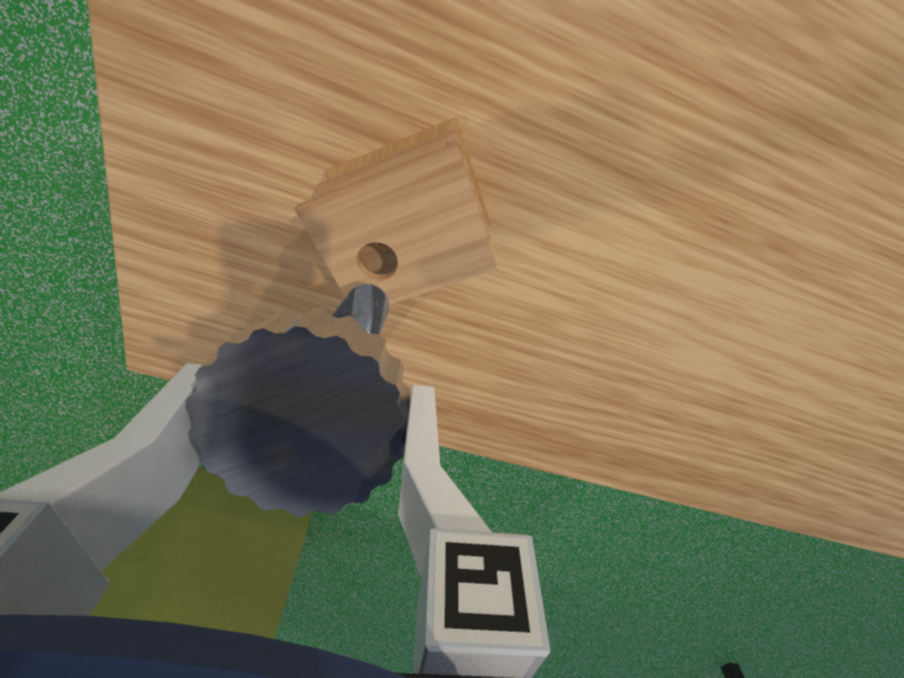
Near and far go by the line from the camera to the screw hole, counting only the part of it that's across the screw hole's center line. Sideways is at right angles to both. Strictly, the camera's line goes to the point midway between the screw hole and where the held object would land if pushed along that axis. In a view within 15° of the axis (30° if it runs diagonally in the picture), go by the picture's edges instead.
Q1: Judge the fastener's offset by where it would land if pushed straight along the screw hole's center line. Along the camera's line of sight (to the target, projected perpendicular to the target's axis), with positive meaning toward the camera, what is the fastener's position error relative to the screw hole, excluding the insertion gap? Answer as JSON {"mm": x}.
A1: {"mm": -10.9}
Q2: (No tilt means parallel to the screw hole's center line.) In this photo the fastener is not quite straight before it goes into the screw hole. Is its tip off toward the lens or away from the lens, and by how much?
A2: Away from the lens, 15.3°
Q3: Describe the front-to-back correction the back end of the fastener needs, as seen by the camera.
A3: Leaning away from the camera
